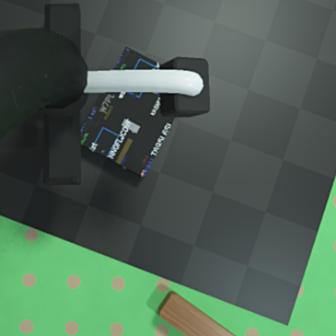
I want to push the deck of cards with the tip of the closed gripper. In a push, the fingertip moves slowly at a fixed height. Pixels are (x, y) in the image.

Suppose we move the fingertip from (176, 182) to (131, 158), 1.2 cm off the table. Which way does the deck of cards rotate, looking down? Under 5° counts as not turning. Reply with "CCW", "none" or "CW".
CW
